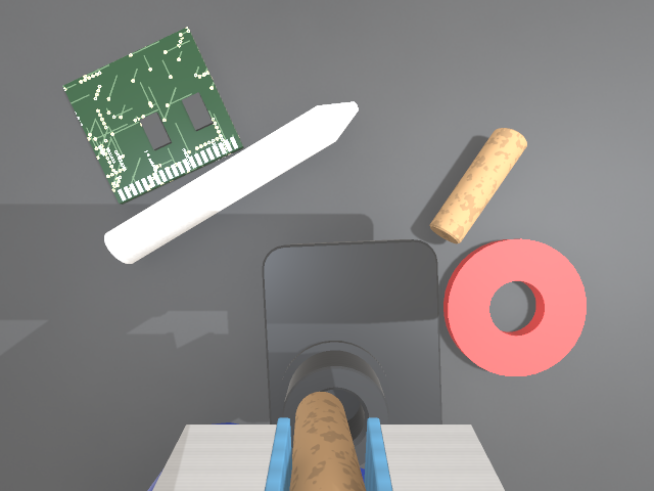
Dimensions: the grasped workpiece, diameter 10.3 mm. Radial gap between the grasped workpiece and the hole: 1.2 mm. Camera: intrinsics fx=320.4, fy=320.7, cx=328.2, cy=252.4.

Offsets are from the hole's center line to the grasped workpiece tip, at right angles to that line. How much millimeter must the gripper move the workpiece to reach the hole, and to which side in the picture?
3 mm to the right

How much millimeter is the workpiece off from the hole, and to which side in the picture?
3 mm to the left

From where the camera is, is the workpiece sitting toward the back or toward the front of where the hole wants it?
front

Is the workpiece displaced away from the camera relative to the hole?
No

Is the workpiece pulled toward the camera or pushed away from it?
pulled

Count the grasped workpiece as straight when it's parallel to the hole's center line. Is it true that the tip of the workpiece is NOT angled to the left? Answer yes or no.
no

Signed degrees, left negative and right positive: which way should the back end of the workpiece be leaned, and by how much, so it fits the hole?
-4°

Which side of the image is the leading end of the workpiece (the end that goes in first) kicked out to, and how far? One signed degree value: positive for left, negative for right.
4°

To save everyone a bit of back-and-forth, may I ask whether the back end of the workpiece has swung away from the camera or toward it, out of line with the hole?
Toward

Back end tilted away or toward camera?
toward
